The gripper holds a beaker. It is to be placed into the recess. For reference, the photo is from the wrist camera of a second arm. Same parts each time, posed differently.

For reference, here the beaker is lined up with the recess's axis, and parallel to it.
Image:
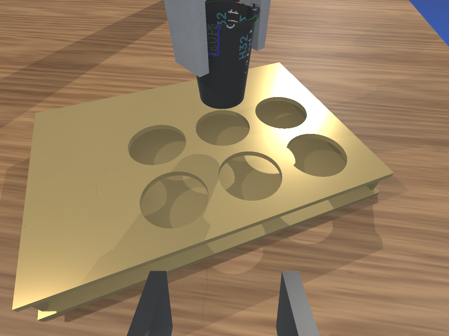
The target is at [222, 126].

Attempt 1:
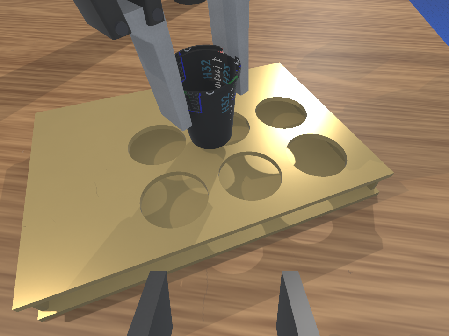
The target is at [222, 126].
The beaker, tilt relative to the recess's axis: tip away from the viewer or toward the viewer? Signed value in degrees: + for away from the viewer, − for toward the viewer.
7
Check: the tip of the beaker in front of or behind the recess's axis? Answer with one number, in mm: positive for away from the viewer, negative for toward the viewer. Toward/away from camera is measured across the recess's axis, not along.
-14.1
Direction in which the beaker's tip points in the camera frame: [0.04, 0.55, 0.84]
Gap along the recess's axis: 7.1 mm

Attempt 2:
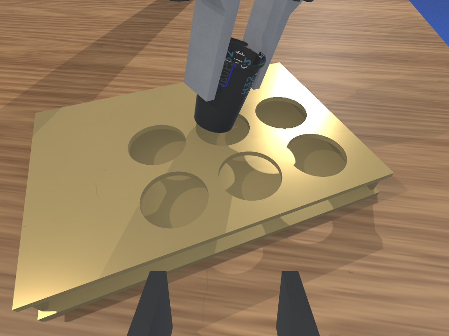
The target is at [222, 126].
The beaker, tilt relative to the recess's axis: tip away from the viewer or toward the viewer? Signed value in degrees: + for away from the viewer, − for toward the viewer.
-5
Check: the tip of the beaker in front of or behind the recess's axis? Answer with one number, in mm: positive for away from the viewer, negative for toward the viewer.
1.1
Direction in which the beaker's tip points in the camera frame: [-0.27, 0.69, 0.68]
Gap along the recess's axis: 5.6 mm

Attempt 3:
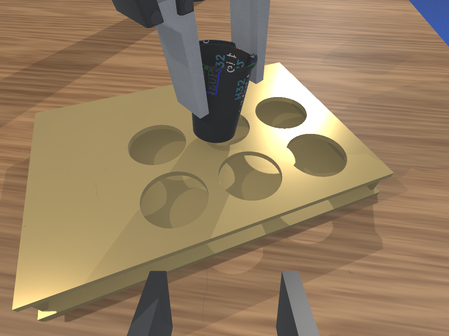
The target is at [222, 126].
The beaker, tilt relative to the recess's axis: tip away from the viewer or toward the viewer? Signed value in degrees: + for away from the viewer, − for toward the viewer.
-5
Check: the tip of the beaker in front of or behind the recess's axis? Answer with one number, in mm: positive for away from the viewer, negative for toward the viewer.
-12.5
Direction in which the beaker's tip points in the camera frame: [-0.11, 0.71, 0.70]
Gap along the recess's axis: 8.3 mm

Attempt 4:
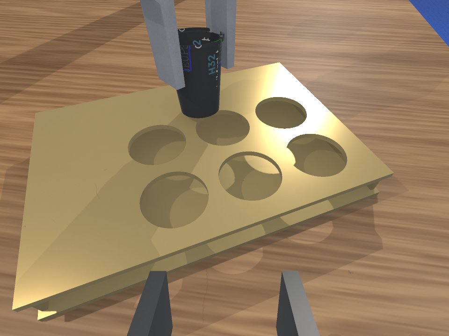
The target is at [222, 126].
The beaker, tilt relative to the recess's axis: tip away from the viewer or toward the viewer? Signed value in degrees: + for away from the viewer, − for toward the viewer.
-8
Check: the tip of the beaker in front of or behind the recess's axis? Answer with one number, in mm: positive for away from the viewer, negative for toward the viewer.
18.8
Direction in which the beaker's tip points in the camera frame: [0.02, 0.74, 0.67]
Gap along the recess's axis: 4.0 mm

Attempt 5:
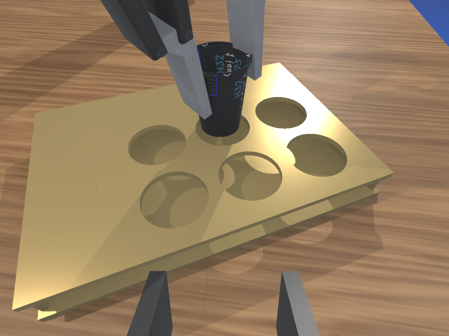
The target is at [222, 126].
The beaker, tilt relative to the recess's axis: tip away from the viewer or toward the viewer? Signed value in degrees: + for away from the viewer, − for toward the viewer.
0
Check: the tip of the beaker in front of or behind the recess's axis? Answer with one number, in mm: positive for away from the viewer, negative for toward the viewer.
3.2
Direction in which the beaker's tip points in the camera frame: [0.00, 0.65, 0.76]
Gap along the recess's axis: 0.2 mm

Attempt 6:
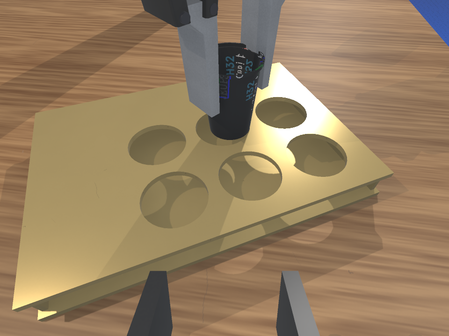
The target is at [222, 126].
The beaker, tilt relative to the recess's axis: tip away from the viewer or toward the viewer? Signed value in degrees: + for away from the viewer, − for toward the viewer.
0
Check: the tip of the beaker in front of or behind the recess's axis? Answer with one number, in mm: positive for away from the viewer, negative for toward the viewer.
-1.6
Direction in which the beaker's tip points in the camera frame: [0.00, 0.65, 0.76]
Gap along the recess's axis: 1.7 mm
